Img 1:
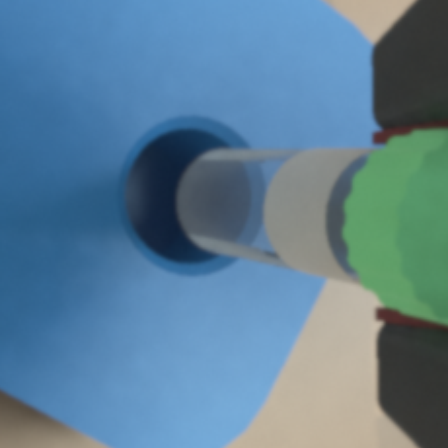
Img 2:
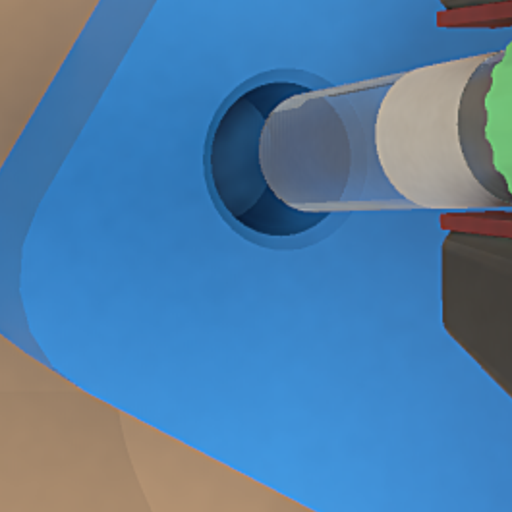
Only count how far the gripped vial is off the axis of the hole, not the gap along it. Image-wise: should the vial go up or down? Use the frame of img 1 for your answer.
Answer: Up
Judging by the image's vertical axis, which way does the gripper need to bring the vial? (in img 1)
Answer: Up
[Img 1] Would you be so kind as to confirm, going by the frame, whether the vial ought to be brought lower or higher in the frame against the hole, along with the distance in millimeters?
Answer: Higher, 0.7 mm
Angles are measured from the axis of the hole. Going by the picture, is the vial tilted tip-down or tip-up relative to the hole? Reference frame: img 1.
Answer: tip-up
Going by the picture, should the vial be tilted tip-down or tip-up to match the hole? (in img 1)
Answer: tip-down
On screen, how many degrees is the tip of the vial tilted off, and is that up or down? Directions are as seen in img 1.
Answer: 4°, up
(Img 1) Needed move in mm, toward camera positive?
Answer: 0.6 mm
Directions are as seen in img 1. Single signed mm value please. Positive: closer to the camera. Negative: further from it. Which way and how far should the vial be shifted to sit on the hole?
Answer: 0.6
